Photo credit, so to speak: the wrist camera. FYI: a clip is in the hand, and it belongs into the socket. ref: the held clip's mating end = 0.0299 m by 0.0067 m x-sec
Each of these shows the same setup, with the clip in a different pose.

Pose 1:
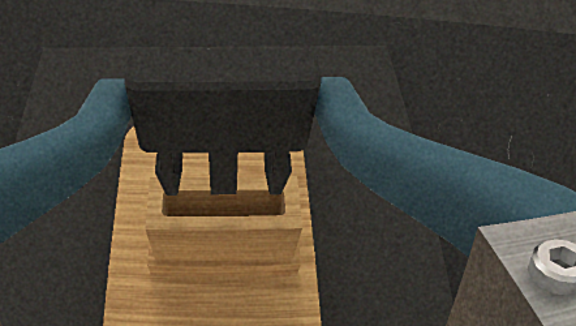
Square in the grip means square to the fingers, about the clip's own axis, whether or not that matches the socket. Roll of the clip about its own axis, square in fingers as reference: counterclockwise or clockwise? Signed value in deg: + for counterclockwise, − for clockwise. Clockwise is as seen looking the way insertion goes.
0
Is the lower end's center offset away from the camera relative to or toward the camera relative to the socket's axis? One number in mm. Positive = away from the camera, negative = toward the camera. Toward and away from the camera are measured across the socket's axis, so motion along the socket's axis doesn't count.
0.0
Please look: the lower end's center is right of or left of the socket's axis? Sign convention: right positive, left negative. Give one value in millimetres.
0.0
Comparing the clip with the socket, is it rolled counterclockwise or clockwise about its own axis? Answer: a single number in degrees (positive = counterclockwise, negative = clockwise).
0
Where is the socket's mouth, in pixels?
(223, 203)
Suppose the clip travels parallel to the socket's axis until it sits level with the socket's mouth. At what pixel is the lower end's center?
(223, 203)

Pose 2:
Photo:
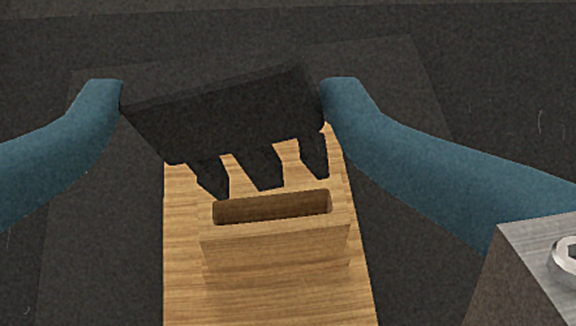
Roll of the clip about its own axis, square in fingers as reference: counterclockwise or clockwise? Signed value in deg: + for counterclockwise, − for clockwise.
0
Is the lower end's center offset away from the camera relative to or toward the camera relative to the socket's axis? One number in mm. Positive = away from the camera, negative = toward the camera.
0.0
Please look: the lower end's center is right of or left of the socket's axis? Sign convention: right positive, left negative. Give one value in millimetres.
0.1
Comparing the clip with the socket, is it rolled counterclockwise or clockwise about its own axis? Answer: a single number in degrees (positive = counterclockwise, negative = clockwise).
-3
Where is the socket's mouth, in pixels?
(272, 207)
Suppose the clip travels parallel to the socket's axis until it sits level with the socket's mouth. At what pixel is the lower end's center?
(272, 207)
